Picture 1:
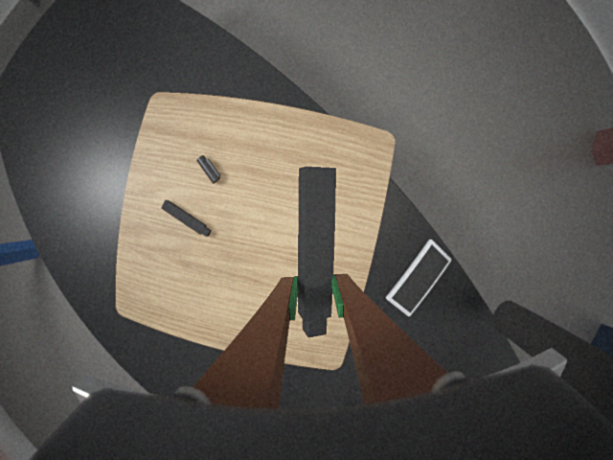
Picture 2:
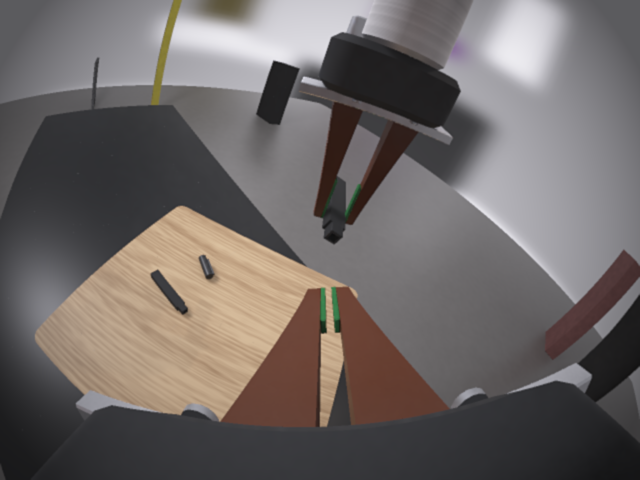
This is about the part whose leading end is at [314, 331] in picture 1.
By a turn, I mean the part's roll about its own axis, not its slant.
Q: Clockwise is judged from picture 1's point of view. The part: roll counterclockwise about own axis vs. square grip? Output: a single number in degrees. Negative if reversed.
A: 19.7

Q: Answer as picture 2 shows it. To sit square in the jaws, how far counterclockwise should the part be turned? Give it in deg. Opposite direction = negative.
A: 19.7

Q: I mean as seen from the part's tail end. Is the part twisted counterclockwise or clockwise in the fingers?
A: Counterclockwise

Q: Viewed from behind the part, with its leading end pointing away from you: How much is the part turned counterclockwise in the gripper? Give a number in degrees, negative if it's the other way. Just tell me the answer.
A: 19.7
